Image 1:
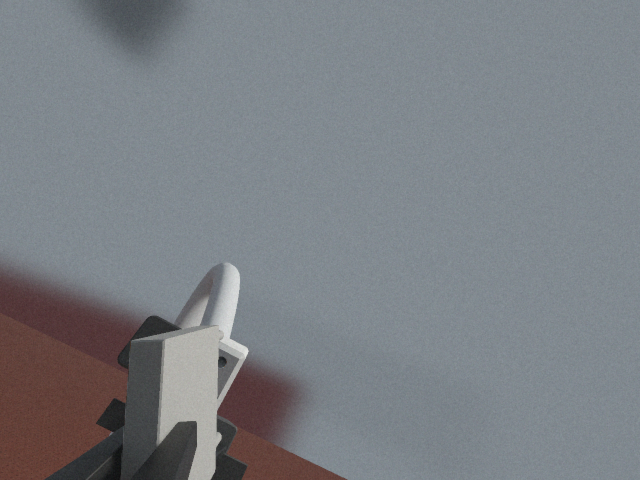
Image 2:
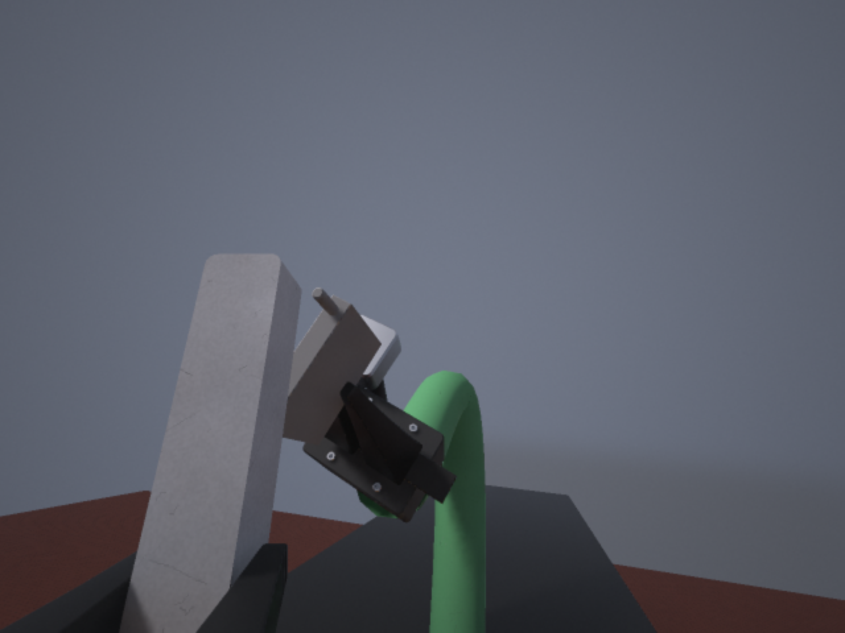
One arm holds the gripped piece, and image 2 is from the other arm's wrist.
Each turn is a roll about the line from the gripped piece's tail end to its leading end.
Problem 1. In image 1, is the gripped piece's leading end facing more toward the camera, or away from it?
Away
